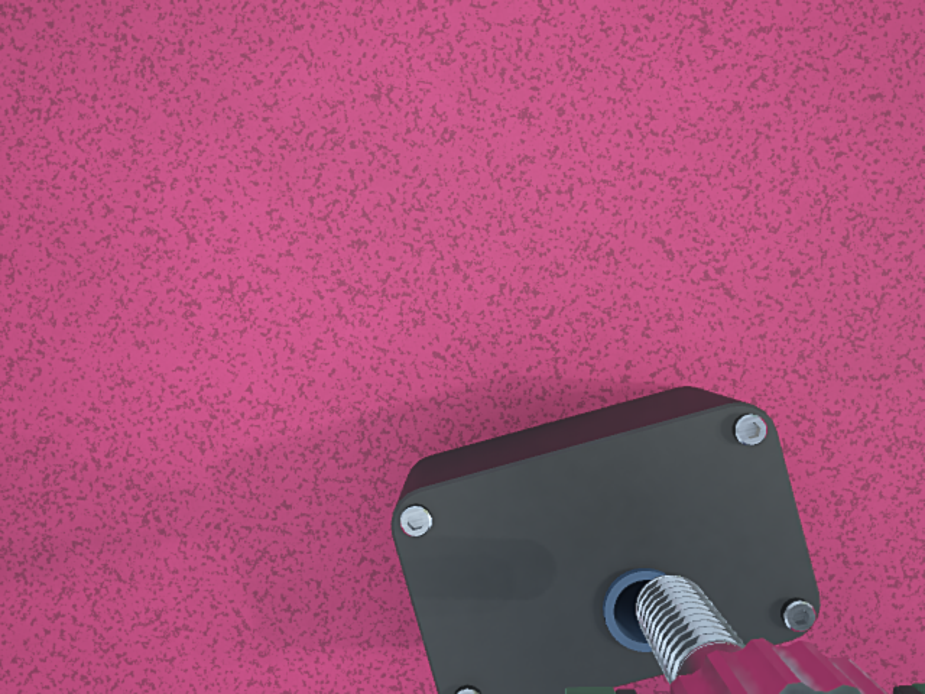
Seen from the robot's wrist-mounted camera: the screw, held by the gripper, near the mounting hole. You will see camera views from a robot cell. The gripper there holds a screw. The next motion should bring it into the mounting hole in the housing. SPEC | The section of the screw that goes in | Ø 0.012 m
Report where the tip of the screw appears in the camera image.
(670, 607)
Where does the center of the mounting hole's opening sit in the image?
(646, 611)
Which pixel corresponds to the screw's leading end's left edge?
(635, 606)
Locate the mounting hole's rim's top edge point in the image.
(646, 579)
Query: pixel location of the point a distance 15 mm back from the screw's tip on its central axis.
(699, 653)
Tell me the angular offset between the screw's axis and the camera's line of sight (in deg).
28 degrees
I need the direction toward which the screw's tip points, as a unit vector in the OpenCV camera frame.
[0.04, -0.04, 1.00]
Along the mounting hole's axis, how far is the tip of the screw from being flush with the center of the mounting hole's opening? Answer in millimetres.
13.4 mm
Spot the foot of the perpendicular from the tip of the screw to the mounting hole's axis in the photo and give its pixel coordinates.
(668, 648)
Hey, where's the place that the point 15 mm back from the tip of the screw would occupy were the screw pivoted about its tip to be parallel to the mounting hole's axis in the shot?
(702, 654)
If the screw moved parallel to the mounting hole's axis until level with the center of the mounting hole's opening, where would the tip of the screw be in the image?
(647, 575)
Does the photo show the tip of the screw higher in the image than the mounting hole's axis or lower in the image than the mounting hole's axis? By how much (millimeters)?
Higher, 7.1 mm
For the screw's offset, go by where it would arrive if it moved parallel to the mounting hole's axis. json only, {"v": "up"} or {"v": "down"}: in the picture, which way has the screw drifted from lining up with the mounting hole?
{"v": "up"}
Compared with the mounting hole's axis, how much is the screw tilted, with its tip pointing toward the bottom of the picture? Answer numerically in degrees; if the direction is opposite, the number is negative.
1
